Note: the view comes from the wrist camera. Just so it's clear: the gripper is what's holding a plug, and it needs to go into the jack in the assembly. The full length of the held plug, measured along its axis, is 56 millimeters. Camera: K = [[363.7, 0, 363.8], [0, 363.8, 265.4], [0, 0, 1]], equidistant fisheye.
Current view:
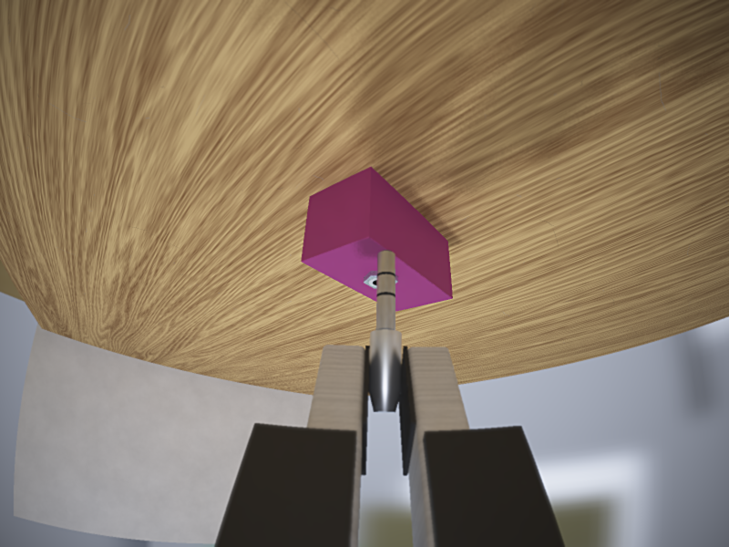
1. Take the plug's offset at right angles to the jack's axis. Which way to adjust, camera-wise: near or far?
Far.
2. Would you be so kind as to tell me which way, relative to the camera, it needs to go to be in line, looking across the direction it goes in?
Away from the camera
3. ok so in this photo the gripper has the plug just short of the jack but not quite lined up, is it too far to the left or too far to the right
too far to the right
